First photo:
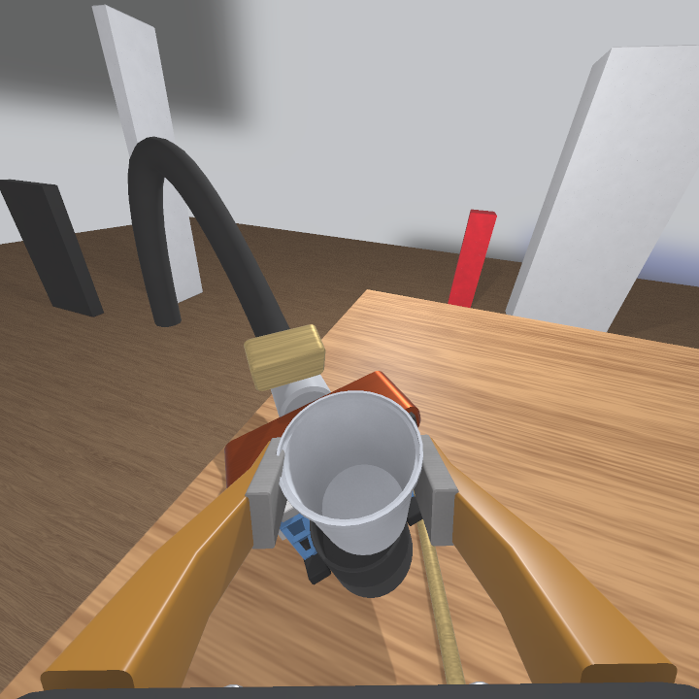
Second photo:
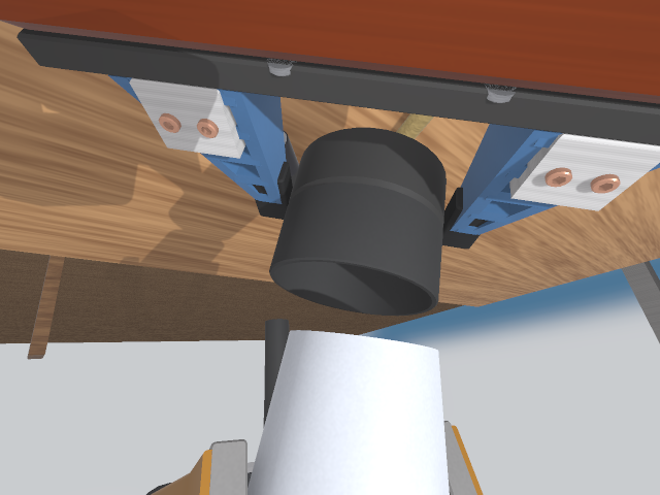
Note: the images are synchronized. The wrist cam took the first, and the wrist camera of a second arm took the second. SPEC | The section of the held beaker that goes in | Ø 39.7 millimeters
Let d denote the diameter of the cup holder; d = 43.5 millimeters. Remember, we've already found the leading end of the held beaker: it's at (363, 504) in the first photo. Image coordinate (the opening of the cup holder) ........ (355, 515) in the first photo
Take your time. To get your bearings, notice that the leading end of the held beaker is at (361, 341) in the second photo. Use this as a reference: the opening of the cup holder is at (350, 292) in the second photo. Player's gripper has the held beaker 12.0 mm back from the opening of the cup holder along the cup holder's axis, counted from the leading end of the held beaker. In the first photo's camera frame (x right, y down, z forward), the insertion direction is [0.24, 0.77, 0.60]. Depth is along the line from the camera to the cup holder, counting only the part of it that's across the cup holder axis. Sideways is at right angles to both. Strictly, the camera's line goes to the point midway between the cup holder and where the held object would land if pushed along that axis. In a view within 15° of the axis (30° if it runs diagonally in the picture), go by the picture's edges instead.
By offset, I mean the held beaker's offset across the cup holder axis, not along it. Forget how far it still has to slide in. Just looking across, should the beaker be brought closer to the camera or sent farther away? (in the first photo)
farther away

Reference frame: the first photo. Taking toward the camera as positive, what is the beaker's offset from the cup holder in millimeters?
3.5 mm

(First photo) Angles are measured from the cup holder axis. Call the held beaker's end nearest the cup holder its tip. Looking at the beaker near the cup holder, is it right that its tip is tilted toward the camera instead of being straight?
No

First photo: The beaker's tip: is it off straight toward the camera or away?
Away, by 4.4°.

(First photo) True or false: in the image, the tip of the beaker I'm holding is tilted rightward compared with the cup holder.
False

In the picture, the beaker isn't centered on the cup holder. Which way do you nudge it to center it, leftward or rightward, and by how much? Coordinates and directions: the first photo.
Leftward, 5.3 mm
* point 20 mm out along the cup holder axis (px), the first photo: (345, 495)
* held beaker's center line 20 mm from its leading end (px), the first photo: (357, 483)
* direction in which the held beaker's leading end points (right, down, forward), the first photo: [0.15, 0.75, 0.64]
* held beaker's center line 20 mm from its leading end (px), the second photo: (354, 423)
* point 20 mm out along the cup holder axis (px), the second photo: (337, 367)
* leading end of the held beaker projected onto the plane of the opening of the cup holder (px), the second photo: (368, 299)
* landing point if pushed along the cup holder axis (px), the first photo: (368, 516)

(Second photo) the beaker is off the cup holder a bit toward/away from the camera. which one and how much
away, 3.6 mm

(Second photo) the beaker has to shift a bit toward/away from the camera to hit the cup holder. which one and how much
toward, 3.6 mm
